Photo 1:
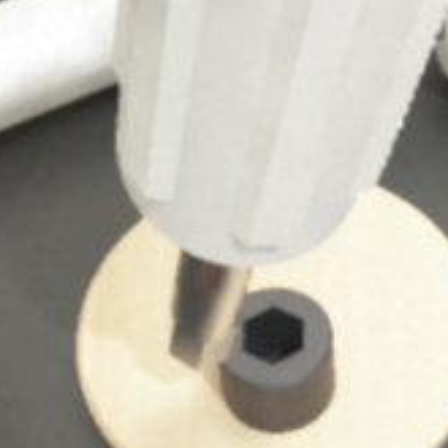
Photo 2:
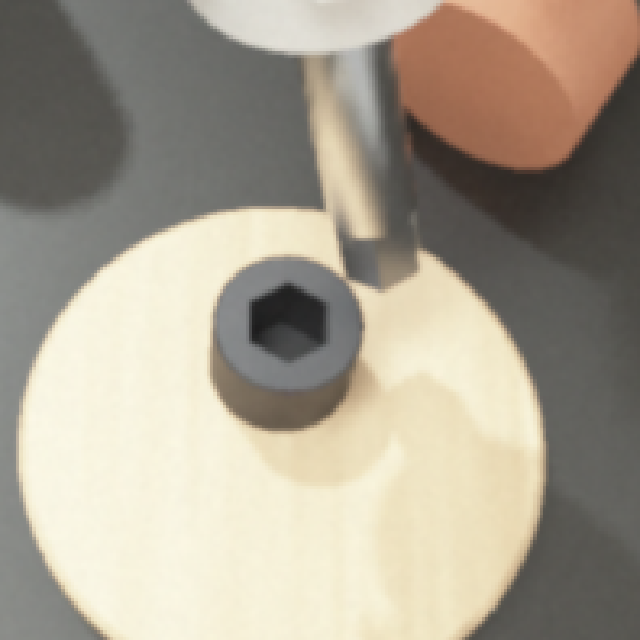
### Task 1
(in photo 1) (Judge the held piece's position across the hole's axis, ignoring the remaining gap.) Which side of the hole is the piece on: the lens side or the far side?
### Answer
the lens side
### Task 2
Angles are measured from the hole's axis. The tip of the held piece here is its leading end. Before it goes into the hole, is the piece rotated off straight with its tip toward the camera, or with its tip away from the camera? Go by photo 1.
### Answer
It's rotated with its tip away from the camera.
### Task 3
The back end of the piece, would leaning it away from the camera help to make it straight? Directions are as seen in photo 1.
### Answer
Yes
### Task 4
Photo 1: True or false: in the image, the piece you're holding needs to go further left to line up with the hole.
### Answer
False
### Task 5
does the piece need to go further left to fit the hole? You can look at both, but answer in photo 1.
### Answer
no
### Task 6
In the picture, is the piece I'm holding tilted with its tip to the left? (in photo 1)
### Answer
Yes
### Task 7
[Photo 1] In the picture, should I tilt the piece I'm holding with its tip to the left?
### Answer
No
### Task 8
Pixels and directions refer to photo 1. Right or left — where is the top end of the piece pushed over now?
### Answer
It is pushed over to the right.
